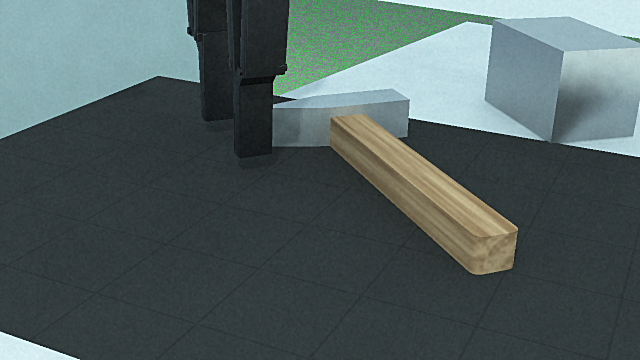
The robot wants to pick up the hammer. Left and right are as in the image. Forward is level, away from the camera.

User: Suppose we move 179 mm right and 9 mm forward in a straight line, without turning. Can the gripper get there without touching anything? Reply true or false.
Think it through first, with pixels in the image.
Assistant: Path of the gripper's tip: (234, 134) to (524, 135)
Height above the table: 11 mm to 11 mm
After 46 mm, a finger hits the hammer at (307, 97).
Answer: false
